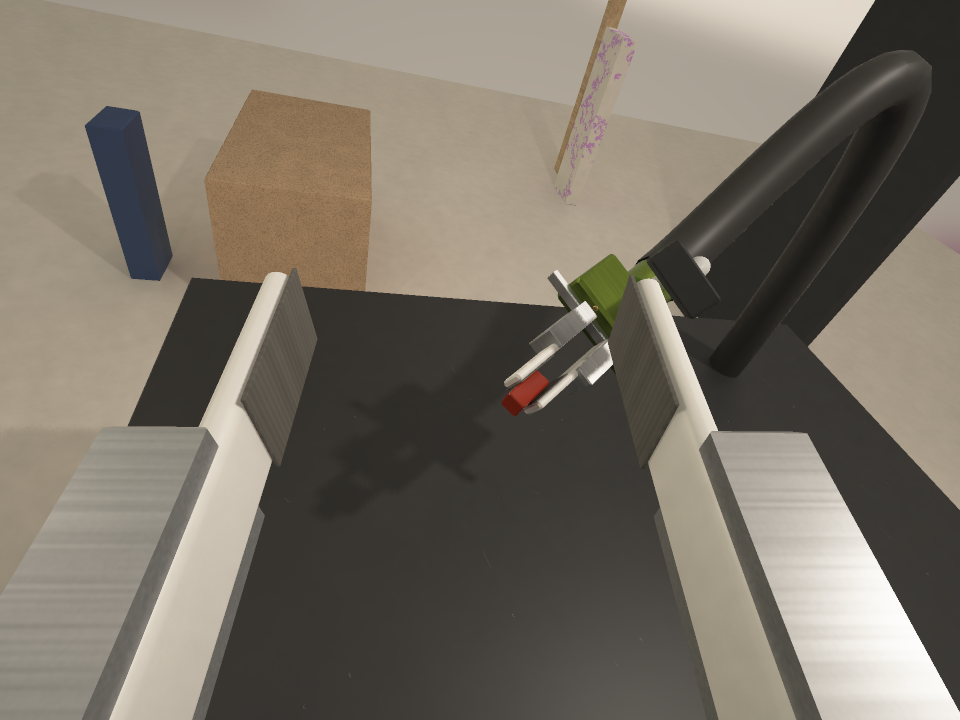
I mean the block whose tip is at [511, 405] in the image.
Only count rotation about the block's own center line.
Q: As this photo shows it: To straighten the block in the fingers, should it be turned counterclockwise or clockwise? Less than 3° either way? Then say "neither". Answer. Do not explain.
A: Clockwise

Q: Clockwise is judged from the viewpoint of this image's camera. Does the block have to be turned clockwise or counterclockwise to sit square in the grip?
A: Clockwise
